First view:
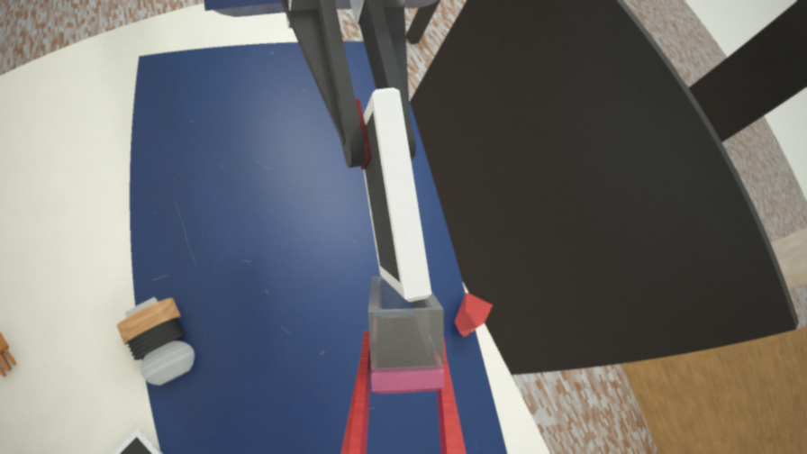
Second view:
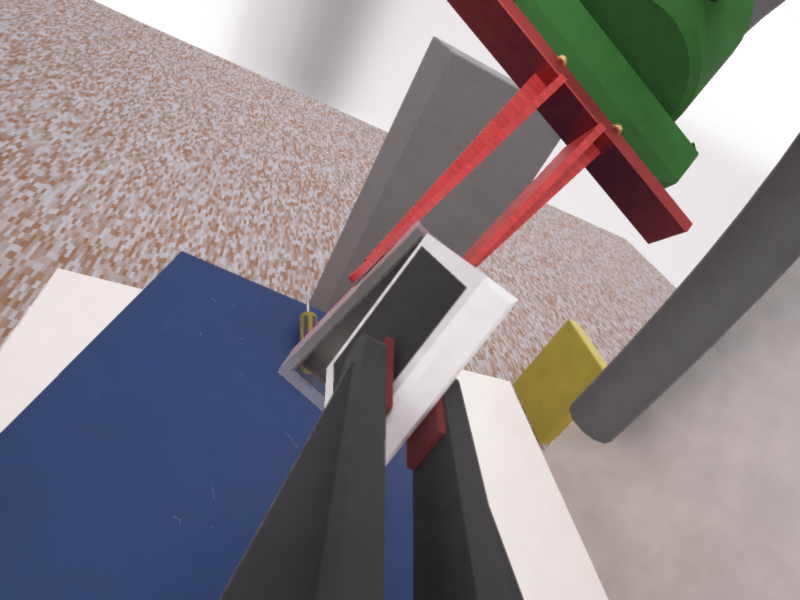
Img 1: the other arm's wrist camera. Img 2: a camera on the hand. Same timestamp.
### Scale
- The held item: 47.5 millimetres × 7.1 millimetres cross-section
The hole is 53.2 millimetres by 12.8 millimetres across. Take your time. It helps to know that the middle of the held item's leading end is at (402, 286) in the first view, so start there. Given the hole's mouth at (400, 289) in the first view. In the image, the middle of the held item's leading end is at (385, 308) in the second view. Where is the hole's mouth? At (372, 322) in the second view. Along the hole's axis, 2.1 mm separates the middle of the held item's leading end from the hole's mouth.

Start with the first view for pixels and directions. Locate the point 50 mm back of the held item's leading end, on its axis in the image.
(377, 129)
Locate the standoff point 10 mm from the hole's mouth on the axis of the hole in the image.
(399, 259)
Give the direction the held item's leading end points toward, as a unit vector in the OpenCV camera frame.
[0.16, 0.99, 0.05]
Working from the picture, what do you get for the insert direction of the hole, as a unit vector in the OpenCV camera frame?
[0.03, 1.00, 0.04]
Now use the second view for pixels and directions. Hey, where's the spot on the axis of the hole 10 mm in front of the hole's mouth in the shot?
(371, 330)
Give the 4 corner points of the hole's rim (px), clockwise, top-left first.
(421, 239), (453, 271), (326, 399), (293, 371)
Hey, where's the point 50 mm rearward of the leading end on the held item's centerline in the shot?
(411, 384)
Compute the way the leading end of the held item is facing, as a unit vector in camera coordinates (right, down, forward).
[-0.12, -0.26, 0.96]
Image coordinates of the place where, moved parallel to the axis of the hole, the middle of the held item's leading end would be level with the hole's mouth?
(385, 306)
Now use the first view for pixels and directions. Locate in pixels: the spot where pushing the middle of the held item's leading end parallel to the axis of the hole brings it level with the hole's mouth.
(402, 293)
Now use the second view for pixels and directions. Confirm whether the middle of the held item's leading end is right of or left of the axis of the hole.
Right
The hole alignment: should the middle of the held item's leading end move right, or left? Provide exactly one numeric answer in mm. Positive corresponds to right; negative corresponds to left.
-4
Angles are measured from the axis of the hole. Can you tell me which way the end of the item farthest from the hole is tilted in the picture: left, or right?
Right
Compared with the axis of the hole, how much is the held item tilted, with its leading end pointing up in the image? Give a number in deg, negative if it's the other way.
+5
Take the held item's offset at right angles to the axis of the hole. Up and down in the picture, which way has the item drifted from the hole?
Up
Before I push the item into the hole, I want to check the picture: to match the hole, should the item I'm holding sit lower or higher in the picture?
lower
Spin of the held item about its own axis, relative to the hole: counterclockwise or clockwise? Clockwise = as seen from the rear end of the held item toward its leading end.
Counterclockwise
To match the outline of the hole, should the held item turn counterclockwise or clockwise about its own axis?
Clockwise
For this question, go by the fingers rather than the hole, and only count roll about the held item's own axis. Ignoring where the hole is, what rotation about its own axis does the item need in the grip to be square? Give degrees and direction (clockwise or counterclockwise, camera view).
8° counterclockwise
